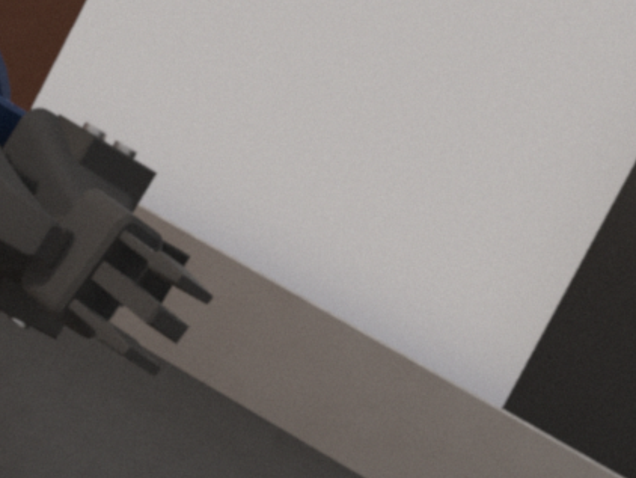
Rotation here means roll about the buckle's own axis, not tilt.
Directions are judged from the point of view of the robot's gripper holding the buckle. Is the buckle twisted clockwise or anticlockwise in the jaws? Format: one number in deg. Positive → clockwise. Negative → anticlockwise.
-4.9

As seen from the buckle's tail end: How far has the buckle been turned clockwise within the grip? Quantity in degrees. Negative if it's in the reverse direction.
-4.9

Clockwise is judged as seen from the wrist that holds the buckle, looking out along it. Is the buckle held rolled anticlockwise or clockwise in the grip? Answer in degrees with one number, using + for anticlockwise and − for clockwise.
4.9
